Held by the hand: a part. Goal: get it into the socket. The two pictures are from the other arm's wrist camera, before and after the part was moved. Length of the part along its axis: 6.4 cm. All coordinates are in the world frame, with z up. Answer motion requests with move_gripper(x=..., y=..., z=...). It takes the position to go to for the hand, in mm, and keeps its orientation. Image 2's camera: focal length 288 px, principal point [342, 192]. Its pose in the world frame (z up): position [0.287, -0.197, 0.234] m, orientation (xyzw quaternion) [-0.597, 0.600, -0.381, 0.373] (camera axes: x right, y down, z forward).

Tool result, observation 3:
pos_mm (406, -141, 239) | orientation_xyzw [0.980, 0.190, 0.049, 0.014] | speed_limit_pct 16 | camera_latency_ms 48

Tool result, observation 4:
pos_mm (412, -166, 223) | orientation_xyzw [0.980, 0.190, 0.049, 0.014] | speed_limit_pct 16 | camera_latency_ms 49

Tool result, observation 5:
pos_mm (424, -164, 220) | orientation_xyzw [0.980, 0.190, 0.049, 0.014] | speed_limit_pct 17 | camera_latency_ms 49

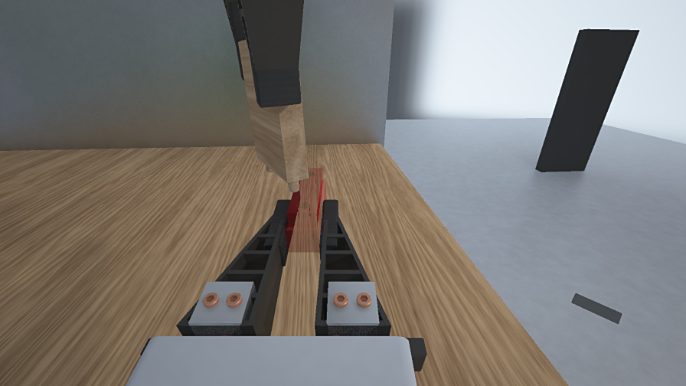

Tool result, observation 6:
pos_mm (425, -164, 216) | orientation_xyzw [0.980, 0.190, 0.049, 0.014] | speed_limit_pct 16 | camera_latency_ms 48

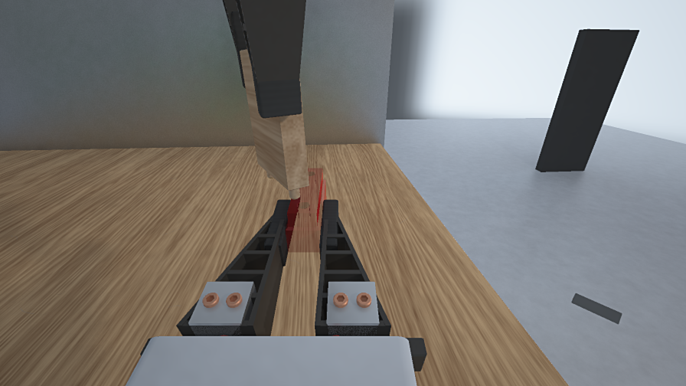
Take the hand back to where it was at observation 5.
move_gripper(x=424, y=-164, z=220)
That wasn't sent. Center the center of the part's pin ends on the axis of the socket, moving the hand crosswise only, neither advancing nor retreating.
move_gripper(x=427, y=-176, z=216)
